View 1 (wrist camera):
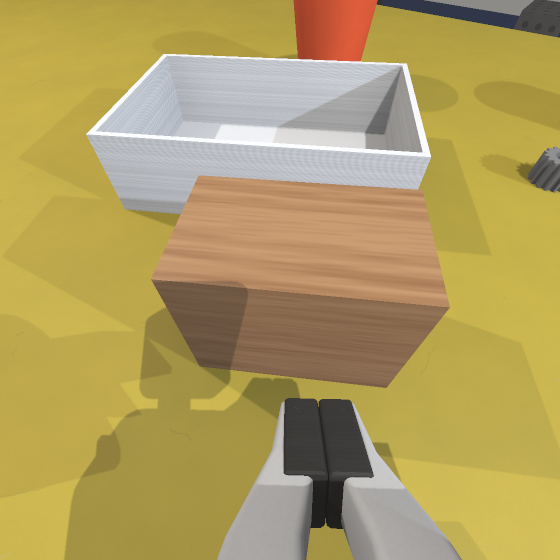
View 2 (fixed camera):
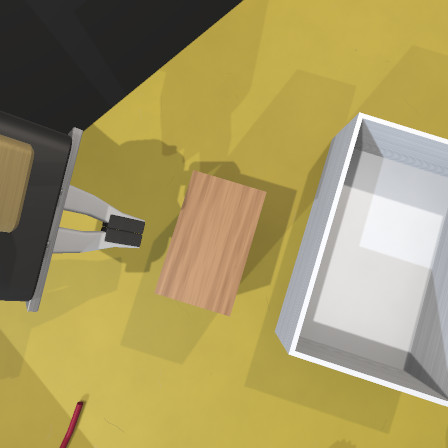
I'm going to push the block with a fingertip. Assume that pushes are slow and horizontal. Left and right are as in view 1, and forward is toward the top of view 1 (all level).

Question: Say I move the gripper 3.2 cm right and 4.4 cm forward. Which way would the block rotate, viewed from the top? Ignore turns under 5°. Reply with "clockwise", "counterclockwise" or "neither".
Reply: counterclockwise
